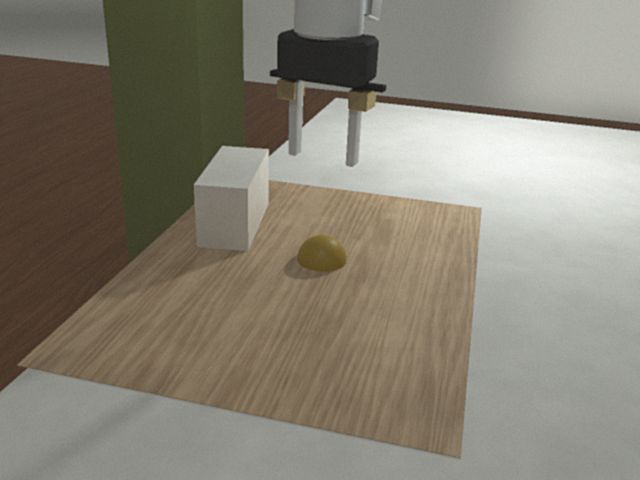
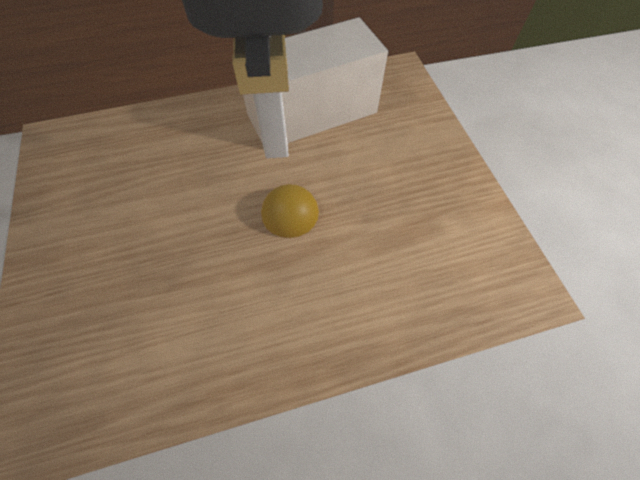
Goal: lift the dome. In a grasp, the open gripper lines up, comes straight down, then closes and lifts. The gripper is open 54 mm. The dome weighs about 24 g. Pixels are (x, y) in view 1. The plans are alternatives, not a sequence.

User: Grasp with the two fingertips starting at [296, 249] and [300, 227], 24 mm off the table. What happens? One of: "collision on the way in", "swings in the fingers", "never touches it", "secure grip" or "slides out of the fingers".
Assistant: never touches it

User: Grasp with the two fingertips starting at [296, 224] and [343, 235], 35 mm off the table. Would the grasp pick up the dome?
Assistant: No.
